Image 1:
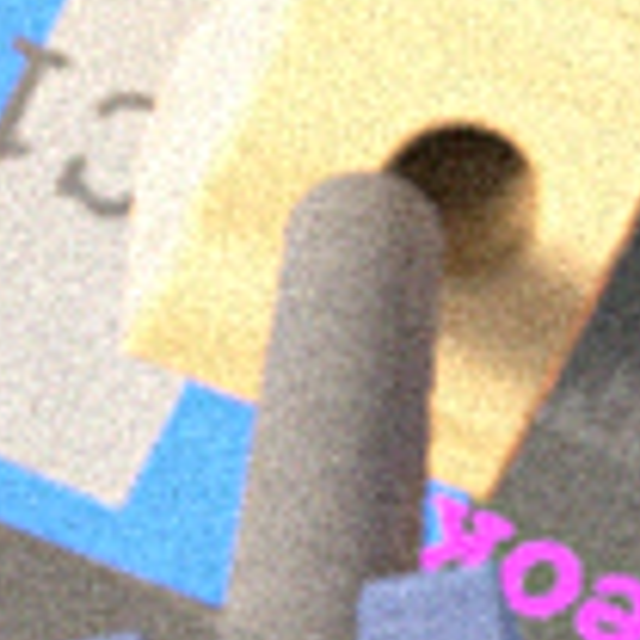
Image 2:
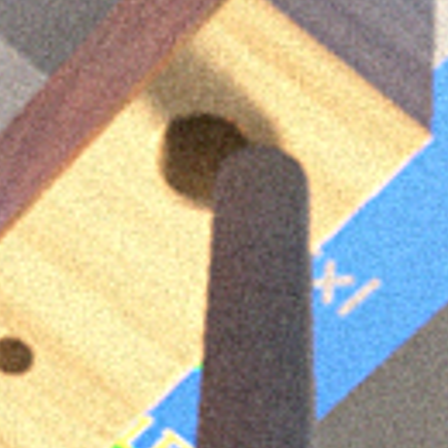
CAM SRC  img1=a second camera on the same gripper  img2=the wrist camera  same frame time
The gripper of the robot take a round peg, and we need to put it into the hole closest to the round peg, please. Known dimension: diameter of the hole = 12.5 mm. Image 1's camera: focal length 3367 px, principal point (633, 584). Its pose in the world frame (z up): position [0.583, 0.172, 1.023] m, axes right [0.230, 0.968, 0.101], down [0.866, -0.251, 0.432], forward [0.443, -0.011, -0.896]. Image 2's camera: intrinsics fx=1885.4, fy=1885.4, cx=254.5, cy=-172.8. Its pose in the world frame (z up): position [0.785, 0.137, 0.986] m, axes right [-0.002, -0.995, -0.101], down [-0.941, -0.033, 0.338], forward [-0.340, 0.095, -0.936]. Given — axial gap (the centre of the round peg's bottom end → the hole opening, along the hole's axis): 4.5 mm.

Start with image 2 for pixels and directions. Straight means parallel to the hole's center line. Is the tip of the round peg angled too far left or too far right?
Too far left
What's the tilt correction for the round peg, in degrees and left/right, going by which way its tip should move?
4.4° right
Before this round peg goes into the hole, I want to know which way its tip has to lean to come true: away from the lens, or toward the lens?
Toward the lens
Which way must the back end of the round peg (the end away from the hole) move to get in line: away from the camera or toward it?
Away from the camera
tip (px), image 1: (363, 244)
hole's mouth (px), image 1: (463, 206)
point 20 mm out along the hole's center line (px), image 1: (479, 301)
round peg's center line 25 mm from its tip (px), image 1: (347, 390)
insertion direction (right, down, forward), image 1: [-0.10, -0.43, 0.90]
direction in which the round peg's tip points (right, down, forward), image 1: [-0.03, -0.48, 0.87]
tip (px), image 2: (262, 189)
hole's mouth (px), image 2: (203, 161)
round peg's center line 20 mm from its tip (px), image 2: (260, 276)
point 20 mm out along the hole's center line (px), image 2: (181, 250)
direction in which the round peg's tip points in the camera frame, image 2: [0.01, -0.30, 0.95]
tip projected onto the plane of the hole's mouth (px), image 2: (265, 170)
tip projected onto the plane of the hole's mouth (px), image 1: (361, 223)
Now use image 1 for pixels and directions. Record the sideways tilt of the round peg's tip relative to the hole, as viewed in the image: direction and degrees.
Right, 4.6°
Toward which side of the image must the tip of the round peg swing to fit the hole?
Left
